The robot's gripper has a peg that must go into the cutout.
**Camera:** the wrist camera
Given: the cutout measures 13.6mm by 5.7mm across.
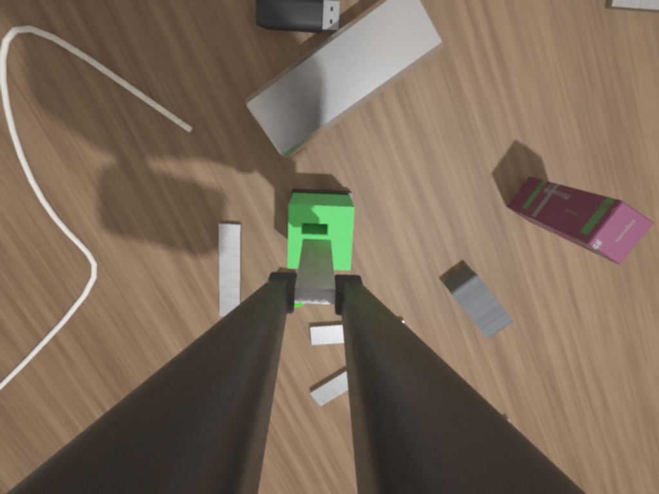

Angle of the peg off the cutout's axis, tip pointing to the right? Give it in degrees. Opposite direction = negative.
0
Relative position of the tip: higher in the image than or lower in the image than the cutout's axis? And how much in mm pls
1.9 mm lower
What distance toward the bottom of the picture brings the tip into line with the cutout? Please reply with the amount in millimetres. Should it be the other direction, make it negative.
-1.9
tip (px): (316, 244)
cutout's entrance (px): (314, 229)
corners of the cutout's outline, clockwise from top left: (301, 223), (327, 224), (327, 234), (301, 233)
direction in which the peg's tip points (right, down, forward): [-0.02, -0.27, 0.96]
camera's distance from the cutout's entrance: 22.2 cm
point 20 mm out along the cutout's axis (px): (313, 239)
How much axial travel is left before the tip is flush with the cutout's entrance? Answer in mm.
Hard to tell from nearly end-on: about 17 to 40 mm. A look from the side would help.
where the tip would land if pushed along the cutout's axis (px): (317, 232)
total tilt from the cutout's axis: 1°
